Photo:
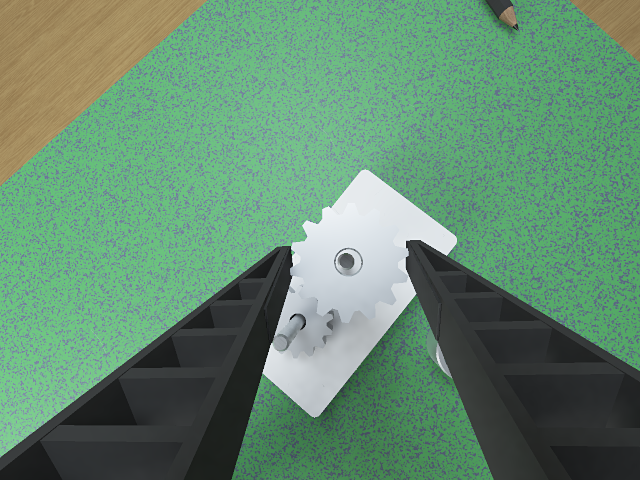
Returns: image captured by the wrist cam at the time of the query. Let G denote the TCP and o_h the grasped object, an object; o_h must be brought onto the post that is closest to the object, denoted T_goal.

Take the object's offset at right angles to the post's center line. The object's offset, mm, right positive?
1 mm

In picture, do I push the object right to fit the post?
No
